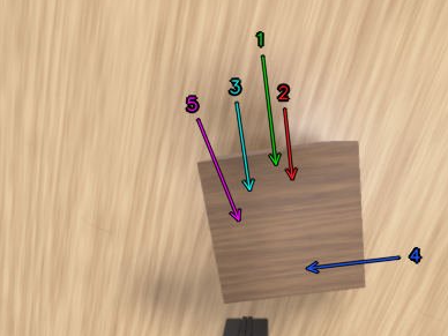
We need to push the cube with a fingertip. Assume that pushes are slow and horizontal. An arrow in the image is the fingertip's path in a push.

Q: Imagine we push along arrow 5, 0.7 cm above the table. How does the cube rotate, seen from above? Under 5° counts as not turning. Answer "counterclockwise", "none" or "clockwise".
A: counterclockwise
